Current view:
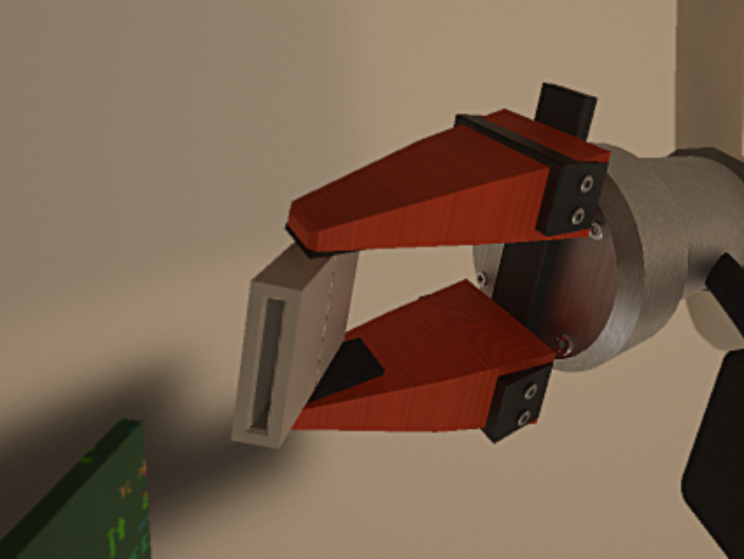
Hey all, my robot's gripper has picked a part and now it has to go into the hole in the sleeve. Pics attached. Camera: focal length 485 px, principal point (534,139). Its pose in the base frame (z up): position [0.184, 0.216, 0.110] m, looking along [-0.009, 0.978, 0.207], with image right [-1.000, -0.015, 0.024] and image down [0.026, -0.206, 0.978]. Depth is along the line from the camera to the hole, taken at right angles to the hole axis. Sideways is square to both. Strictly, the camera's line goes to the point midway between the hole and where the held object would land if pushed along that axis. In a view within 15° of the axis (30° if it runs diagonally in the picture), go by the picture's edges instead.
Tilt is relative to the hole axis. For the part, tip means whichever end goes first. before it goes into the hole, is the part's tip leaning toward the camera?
yes
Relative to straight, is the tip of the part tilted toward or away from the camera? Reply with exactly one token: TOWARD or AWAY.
TOWARD
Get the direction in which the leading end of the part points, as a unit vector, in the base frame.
[-0.02, 1.00, -0.07]
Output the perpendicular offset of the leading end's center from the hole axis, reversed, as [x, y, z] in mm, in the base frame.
[0.9, 0.0, 3.3]
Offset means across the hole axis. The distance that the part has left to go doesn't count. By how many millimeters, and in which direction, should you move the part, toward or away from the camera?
3 mm away from the camera
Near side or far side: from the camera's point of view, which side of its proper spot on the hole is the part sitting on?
Near side
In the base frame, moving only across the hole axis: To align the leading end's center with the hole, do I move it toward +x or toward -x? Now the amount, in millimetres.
+x, 1 mm
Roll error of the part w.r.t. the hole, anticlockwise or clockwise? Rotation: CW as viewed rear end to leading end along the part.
anticlockwise
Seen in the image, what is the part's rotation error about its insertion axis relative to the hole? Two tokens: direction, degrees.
anticlockwise 4
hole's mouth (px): (265,368)
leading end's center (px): (139,506)
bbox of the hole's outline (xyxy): [248, 299, 282, 432]
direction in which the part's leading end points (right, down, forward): [0.00, -0.28, 0.96]
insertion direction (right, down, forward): [-0.01, -0.21, 0.98]
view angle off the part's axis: 60°
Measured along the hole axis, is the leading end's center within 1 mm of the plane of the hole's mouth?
no
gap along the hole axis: 26 mm
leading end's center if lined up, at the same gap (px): (137,531)
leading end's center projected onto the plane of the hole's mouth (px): (268,350)
